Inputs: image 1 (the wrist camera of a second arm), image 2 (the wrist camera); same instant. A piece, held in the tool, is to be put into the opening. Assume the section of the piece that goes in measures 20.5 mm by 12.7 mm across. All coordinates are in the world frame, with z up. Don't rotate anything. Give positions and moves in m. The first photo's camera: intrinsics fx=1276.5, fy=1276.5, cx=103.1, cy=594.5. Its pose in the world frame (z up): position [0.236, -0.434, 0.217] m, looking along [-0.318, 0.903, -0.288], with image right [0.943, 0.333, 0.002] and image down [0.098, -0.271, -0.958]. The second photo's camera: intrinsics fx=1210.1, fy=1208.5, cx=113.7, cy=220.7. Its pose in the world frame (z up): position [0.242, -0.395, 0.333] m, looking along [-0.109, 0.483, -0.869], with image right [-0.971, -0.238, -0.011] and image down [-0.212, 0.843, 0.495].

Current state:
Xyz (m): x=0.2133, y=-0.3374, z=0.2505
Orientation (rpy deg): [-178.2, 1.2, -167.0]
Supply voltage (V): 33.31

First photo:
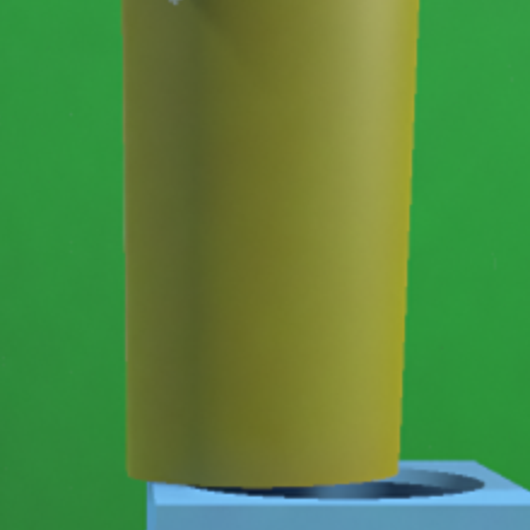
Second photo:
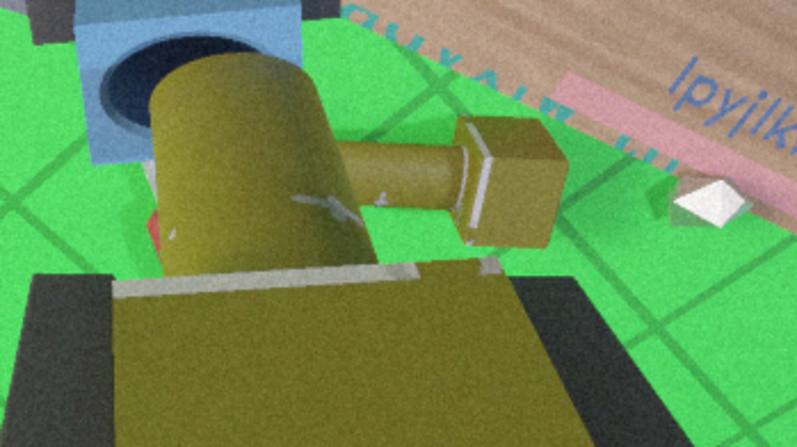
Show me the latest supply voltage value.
33.31 V

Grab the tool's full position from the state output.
x=0.2133, y=-0.3374, z=0.2505

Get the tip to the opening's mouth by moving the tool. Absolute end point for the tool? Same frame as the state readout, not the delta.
x=0.2186, y=-0.3377, z=0.2503

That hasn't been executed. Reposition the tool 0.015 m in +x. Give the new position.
x=0.2283, y=-0.3374, z=0.2505
